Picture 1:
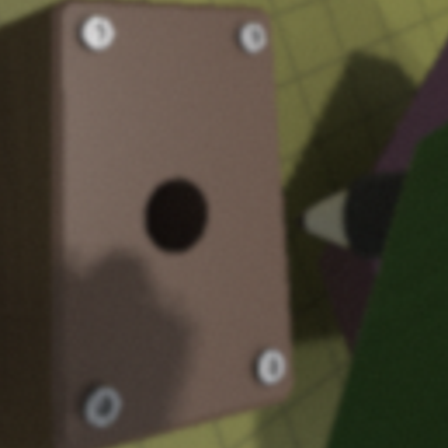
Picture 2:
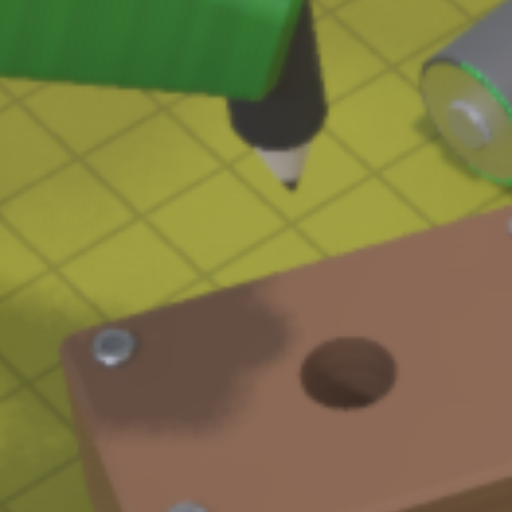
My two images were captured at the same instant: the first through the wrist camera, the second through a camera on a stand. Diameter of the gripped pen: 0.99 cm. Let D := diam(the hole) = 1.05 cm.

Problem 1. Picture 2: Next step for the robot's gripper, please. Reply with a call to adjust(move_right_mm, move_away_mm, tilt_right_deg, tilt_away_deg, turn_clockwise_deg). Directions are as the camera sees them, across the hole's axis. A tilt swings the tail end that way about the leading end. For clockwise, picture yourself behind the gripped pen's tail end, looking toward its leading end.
adjust(3.5, -0.8, 2, 6, 0)
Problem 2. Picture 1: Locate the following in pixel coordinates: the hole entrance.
[176, 215]
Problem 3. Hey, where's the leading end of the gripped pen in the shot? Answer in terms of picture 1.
[296, 221]
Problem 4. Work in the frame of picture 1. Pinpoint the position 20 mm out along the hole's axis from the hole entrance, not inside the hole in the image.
[260, 200]
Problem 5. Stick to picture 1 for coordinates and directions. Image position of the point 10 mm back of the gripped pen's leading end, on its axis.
[354, 217]
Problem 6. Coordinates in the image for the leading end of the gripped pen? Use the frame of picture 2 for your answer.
[291, 188]
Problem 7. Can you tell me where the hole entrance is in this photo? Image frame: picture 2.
[348, 373]
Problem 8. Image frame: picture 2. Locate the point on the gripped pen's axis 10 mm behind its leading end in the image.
[281, 129]
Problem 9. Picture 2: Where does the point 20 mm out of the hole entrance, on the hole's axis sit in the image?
[334, 250]
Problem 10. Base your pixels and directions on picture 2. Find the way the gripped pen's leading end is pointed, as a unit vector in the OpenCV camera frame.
[-0.02, 0.52, 0.85]
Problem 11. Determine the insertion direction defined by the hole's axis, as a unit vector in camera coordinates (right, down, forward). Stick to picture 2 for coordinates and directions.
[-0.03, 0.61, 0.79]
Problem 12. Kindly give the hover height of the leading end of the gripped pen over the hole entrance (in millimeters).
29.4
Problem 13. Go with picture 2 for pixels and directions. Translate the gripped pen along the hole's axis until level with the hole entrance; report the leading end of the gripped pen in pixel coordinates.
[315, 371]
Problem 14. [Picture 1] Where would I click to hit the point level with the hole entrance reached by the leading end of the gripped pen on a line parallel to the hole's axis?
[167, 240]
